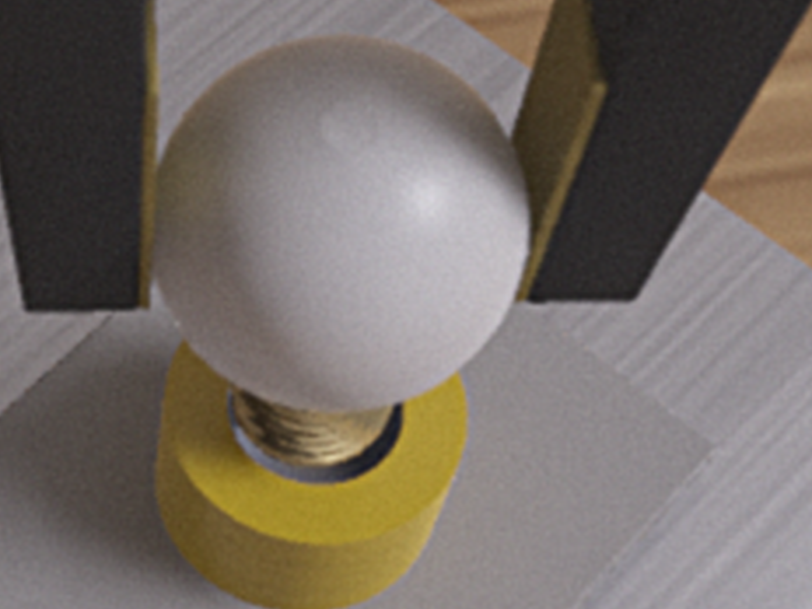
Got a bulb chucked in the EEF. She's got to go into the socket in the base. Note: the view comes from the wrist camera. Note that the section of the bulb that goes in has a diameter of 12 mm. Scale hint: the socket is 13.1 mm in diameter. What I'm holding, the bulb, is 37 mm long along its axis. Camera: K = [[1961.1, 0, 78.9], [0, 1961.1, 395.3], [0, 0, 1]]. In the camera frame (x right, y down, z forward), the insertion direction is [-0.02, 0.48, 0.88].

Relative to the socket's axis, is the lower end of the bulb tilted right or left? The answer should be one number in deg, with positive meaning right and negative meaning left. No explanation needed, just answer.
2
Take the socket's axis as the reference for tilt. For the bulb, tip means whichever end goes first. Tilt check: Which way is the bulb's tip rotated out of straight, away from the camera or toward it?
The tip is rotated 6° away from the camera.
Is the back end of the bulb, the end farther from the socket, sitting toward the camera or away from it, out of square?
Toward the camera
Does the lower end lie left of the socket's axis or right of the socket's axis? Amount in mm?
left, 0.6 mm
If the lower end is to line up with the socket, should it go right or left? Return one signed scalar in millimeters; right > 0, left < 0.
0.6
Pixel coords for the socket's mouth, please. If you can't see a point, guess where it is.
[315, 405]
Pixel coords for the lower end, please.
[309, 394]
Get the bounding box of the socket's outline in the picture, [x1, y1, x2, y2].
[227, 329, 404, 484]
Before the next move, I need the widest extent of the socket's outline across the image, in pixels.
178 px
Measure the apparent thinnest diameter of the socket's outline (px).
154 px
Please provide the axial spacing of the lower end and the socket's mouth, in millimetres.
2.1 mm
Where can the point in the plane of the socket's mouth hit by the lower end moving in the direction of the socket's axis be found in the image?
[305, 408]
